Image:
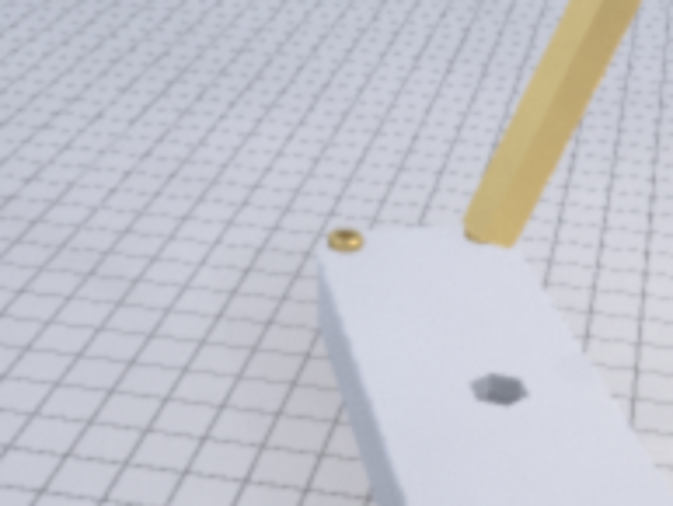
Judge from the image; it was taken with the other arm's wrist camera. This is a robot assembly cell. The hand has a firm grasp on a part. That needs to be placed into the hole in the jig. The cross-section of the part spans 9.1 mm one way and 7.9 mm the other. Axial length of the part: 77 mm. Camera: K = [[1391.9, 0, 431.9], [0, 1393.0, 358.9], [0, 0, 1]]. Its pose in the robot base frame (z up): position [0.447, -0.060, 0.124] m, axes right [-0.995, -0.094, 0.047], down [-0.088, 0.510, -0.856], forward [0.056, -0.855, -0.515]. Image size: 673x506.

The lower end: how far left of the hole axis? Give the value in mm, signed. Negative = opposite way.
+3
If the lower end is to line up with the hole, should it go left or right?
Right
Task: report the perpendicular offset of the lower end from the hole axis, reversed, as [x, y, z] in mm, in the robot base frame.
[-3.2, -1.7, 0.0]
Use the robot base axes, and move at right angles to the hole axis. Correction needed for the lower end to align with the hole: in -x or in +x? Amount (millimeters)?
3 mm -x
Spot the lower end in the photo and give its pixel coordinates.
(488, 232)
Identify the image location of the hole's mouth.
(498, 389)
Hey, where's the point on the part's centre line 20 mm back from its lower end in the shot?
(552, 106)
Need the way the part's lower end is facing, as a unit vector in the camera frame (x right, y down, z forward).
[-0.40, 0.78, 0.48]
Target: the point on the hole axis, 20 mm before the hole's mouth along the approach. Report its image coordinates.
(508, 269)
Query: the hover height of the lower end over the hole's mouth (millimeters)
26
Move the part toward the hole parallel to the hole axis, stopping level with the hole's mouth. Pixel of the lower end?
(476, 393)
